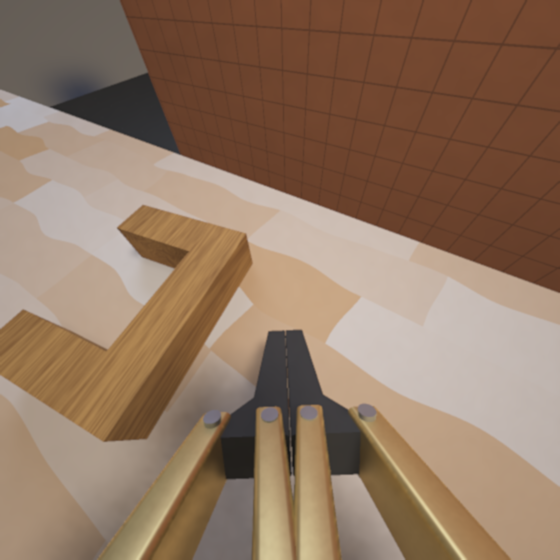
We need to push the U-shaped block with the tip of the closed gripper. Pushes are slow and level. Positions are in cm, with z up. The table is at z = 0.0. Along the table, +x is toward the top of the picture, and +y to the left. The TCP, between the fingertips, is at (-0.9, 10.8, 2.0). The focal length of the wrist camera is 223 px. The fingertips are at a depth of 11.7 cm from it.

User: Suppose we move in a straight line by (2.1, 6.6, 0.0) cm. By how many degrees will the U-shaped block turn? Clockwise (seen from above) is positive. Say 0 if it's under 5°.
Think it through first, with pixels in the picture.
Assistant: The push goes from (285, 341) to (172, 308).
In the picture, it goes mostly left.
The center of mass is at (155, 302). Projected to the push's height, it's at (151, 299).
The push's line passes through the center of mass.
Pushing left, through the center of mass, slides it with almost no turn.
Answer: 0

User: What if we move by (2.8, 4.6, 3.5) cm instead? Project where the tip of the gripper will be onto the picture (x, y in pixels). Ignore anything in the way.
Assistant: (185, 261)

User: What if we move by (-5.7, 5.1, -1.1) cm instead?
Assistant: (169, 482)

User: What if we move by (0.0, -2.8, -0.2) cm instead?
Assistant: (338, 342)

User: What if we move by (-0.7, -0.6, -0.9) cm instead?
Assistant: (297, 360)

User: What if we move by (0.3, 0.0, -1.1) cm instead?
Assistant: (285, 343)
